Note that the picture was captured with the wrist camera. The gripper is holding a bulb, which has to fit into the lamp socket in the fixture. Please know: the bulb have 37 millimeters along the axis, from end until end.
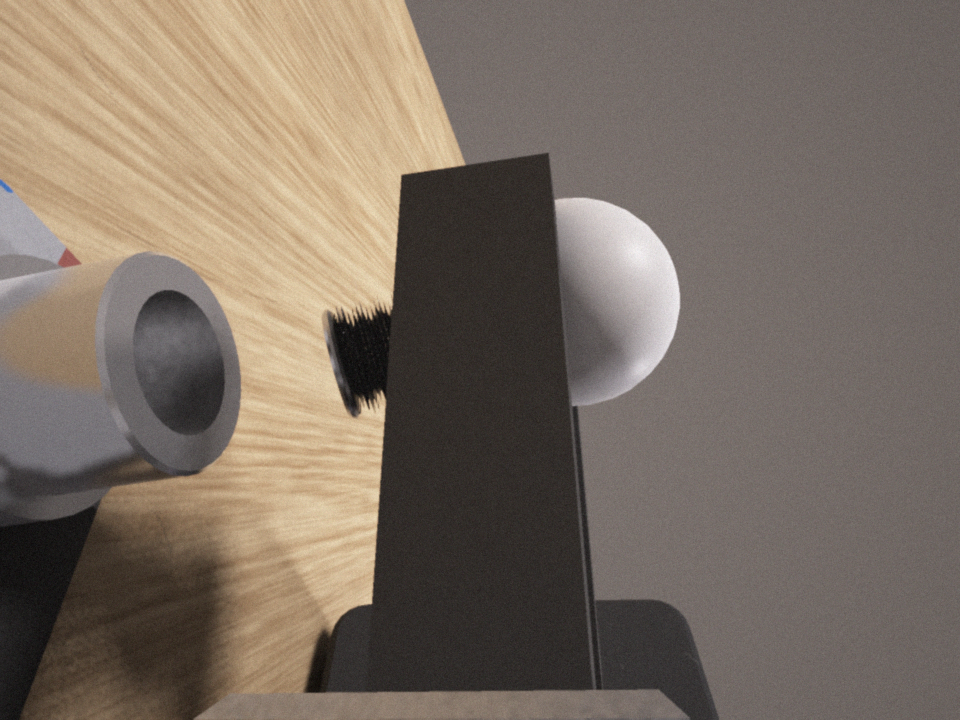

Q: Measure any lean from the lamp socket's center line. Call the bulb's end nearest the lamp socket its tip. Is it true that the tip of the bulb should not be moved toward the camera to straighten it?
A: Yes

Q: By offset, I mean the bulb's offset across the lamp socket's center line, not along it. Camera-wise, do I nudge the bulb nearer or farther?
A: nearer

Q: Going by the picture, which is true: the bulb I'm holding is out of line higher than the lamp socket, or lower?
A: lower

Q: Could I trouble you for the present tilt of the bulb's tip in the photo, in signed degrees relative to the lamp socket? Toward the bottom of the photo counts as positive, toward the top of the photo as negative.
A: +5°
